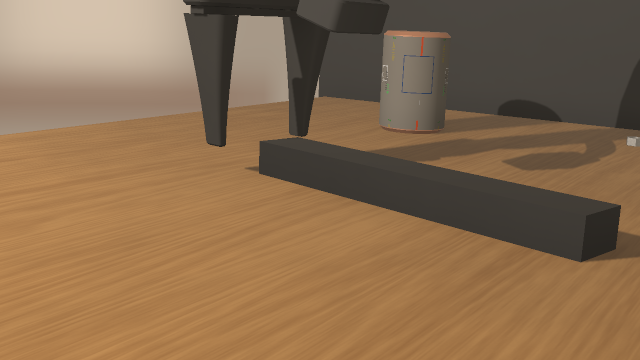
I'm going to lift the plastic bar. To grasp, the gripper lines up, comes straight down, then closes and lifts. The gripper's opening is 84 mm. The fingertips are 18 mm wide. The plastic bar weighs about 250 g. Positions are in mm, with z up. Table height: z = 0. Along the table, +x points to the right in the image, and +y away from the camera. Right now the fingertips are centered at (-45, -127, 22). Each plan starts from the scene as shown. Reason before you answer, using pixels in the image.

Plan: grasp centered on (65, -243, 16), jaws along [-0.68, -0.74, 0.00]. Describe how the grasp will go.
Open fingertips: (370, 190) and (444, 174)
Their height above the table: 16 mm
Way in: clear.
The fingers overlap it by 10 mm from their tips.
Width at the pads: 40 mm
Once gripped, the pads press on it head-on.
Weight: about 250 g
Center of mass: (410, 186), 1 mm horizontally from the middle of where it's gripped
The pads can hold that.
Answer: It's held firmly, and lifts cleanly.

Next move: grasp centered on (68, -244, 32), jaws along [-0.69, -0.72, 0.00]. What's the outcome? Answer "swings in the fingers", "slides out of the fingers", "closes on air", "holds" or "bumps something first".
Open fingertips: (375, 166) and (451, 152)
Their height above the table: 32 mm
Way in: clear.
Between the pads: nothing. They close 7 mm short of it.
Answer: closes on air

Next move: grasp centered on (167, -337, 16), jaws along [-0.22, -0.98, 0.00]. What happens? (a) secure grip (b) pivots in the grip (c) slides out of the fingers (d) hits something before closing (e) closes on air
Open fingertips: (624, 246) and (602, 208)
Their height above the table: 16 mm
Way in: clear.
The fingers overlap it by 10 mm from their tips.
They meet a corner or a slope.
That's too steep for friction to hold.
Answer: c
